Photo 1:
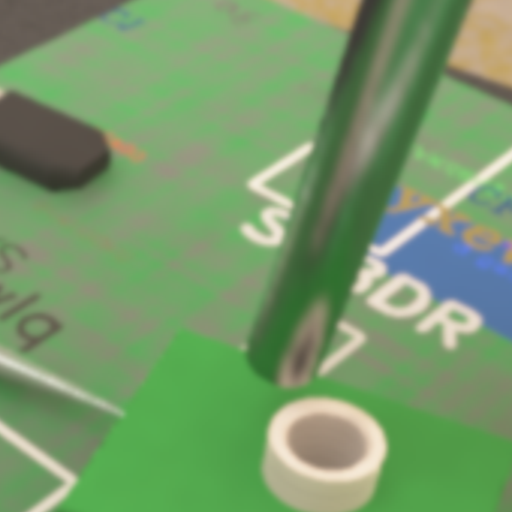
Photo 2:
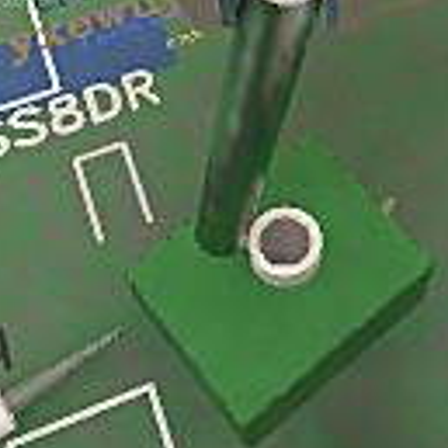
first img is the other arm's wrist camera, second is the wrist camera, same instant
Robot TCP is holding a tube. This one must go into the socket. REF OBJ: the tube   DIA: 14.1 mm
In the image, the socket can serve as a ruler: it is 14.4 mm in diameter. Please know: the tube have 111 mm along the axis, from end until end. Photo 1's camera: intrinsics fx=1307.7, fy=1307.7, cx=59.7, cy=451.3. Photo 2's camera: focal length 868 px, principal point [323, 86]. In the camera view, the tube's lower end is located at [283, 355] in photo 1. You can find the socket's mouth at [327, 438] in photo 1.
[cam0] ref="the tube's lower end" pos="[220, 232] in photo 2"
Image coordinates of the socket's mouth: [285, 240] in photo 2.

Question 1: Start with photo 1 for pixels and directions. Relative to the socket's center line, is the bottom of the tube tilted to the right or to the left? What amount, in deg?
Left, 6°

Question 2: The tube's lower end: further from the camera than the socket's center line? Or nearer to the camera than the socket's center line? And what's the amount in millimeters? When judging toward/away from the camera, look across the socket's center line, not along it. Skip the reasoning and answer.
Further, 14 mm

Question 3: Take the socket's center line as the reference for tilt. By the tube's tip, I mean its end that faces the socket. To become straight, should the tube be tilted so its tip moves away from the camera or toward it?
It should be tilted so its tip moves toward the camera.

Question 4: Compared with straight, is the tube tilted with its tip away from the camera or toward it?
It's tilted with its tip away from the camera.

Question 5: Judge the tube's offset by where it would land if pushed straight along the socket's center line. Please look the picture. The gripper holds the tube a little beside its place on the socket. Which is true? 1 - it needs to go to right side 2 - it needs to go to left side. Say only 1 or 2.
1

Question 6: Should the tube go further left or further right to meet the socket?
right
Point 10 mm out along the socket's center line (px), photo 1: [337, 397]
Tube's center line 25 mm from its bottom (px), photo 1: [318, 261]
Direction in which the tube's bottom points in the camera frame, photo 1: [-0.09, 0.56, 0.82]
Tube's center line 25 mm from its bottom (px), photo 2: [230, 193]
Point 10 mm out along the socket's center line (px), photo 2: [284, 225]
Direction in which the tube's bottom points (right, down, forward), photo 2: [-0.20, 0.53, 0.83]
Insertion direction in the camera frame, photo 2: [-0.02, 0.54, 0.84]
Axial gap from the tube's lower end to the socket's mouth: 5 mm
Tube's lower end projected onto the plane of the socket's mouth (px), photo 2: [222, 239]
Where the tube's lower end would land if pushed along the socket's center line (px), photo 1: [279, 375]

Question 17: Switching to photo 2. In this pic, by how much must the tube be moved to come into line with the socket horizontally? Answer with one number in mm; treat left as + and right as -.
-17 mm

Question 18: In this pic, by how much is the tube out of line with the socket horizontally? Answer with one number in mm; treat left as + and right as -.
+17 mm
